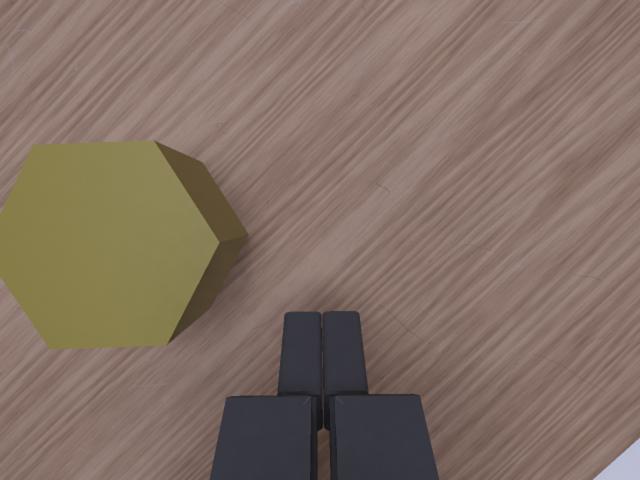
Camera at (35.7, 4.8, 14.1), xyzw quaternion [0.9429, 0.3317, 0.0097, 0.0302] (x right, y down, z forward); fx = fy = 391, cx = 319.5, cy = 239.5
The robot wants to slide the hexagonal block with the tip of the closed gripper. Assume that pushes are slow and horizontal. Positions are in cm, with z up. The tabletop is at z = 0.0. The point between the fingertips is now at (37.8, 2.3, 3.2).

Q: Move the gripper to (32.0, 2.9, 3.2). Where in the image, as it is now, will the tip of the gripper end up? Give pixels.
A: (171, 186)

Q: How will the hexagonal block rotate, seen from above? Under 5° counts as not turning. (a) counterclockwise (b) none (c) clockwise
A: a

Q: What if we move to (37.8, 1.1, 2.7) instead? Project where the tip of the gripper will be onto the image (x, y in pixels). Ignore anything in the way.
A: (295, 356)
